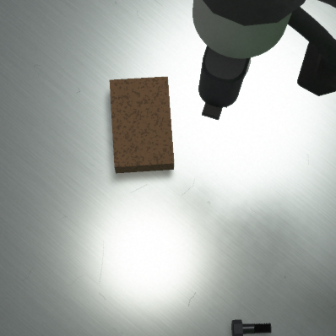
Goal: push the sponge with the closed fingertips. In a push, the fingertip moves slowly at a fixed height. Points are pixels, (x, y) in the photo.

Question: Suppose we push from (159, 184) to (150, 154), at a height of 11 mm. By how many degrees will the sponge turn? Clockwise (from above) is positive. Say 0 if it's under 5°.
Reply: 0
